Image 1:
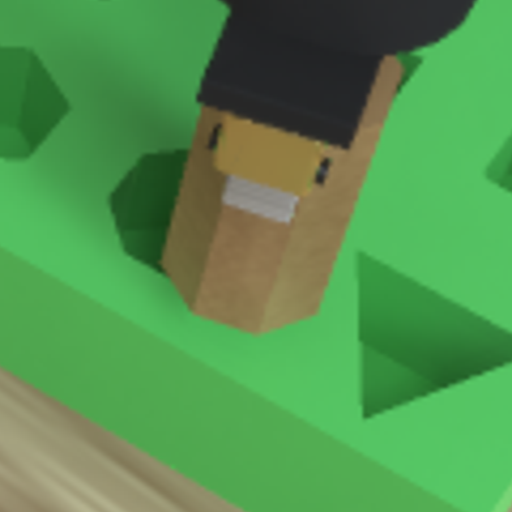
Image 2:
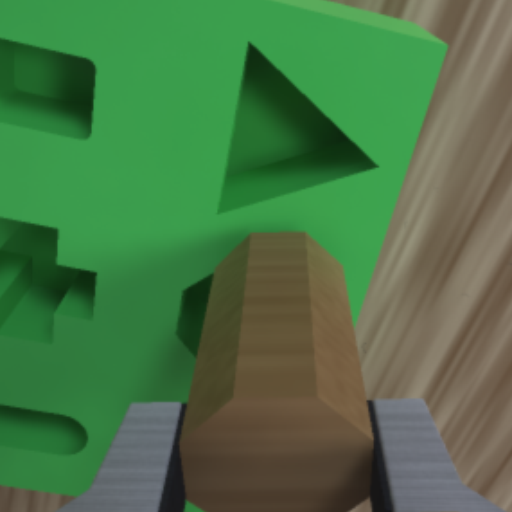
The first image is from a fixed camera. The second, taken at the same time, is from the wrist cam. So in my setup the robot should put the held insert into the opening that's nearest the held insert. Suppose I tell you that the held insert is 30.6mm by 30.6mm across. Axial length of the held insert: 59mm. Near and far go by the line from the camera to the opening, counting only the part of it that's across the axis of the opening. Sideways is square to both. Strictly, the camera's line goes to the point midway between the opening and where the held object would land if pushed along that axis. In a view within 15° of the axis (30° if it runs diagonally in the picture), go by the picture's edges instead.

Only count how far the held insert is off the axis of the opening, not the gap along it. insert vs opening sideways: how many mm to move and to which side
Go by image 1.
12 mm, left

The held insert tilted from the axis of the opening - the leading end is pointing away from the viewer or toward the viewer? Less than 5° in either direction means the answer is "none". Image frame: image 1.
none
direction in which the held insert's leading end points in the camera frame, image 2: [-0.01, -0.50, 0.87]
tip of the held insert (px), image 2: x=279, y=289
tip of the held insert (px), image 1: x=247, y=263
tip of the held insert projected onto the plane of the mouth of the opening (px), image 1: x=243, y=275
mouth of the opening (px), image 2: x=241, y=324

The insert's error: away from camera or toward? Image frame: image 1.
Toward the camera.

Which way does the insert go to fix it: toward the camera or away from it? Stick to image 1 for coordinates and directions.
Away from the camera, 11 mm.
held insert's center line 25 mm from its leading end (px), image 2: x=278, y=348
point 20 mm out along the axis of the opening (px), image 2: x=235, y=371
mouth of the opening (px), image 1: x=196, y=215
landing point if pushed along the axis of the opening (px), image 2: x=279, y=281

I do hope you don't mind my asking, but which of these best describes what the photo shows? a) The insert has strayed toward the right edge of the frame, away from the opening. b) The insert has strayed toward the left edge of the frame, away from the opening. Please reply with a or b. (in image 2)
a

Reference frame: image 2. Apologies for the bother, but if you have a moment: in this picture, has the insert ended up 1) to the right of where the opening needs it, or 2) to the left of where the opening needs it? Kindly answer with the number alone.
1

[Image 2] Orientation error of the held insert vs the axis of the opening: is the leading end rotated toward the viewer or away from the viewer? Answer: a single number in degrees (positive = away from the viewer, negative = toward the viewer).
0
